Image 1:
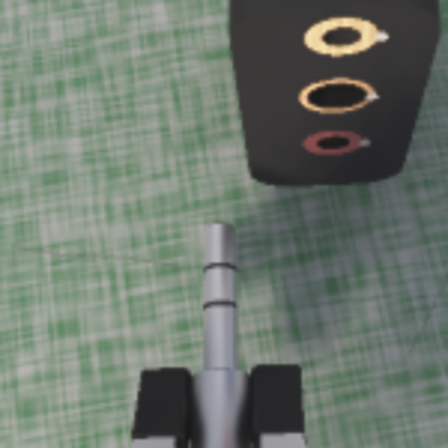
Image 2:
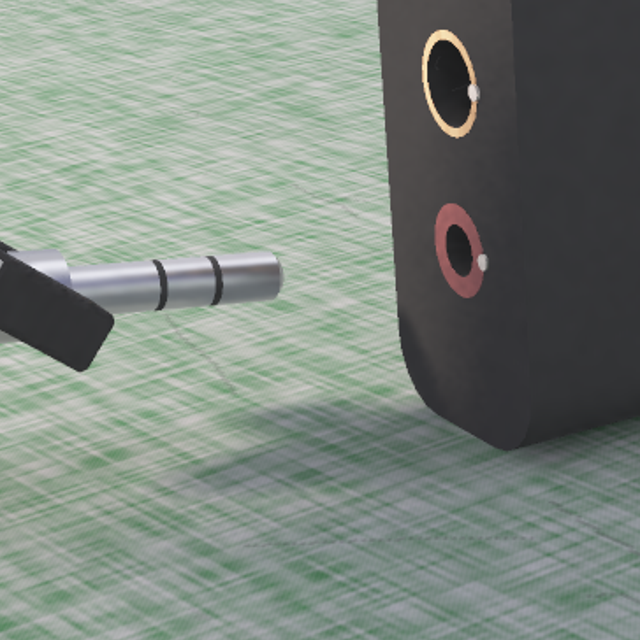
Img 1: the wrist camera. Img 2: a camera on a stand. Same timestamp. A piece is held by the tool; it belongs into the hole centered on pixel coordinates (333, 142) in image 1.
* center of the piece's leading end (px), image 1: [220, 226]
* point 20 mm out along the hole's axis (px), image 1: [339, 241]
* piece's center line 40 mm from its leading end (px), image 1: [221, 434]
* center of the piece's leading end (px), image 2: [276, 275]
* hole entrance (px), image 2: [459, 250]
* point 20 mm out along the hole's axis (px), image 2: [313, 283]
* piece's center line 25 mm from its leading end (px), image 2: [94, 290]
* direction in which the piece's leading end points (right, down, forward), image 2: [0.88, -0.08, 0.47]
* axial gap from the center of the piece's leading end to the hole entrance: 0.014 m
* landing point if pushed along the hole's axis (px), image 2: [373, 253]
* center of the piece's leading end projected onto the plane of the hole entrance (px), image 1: [219, 158]
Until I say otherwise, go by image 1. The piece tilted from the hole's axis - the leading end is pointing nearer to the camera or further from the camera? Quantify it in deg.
further, 7.5°
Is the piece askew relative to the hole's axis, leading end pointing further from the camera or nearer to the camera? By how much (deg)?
further, 7.5°
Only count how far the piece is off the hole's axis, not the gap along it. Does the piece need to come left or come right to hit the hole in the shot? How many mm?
Right, 23 mm
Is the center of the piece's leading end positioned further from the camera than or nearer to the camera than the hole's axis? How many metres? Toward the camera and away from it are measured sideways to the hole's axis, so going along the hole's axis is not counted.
further, 0.006 m
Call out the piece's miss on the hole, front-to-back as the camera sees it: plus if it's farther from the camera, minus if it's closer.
+6 mm
